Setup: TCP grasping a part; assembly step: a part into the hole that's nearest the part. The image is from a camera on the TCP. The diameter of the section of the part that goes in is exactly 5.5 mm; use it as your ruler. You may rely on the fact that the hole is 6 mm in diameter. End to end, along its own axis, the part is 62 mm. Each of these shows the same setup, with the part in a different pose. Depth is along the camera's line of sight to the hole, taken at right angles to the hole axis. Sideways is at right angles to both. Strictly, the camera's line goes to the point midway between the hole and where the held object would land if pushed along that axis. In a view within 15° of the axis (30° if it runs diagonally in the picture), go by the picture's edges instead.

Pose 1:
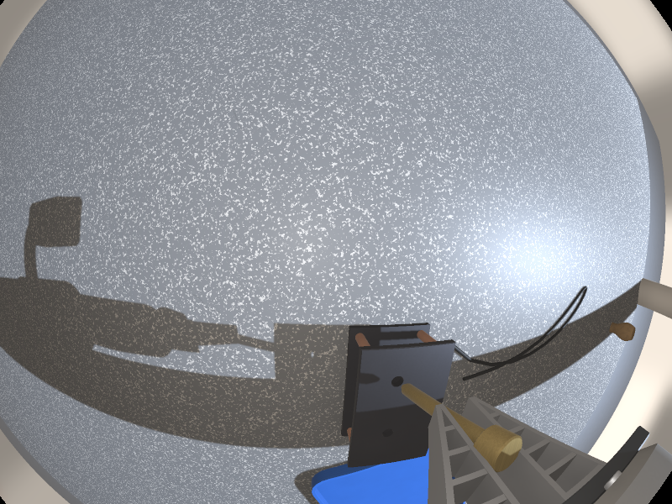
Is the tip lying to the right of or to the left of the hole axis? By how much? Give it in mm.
right, 1.1 mm
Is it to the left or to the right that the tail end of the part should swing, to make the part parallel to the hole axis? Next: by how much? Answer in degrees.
left, 11°
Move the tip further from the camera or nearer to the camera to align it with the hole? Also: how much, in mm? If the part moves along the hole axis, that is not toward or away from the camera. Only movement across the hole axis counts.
further, 1.7 mm
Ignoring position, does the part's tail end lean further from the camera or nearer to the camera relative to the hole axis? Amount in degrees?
nearer, 7°
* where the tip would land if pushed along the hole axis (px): (397, 378)
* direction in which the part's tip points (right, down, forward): [-0.17, 0.16, 0.97]

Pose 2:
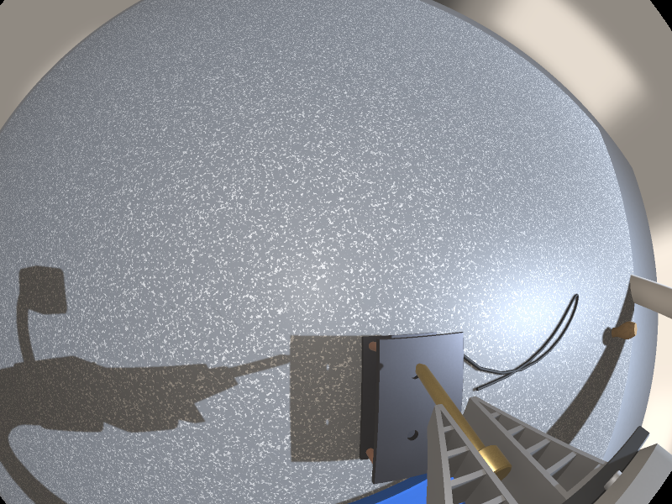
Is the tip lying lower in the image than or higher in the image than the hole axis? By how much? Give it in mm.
higher, 3.5 mm
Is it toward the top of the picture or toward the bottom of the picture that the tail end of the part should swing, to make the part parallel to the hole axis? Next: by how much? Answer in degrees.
up, 24°
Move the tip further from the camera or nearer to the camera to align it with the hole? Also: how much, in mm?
further, 5.7 mm
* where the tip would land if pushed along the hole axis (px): (408, 362)
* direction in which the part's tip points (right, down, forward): [-0.06, -0.14, 0.99]
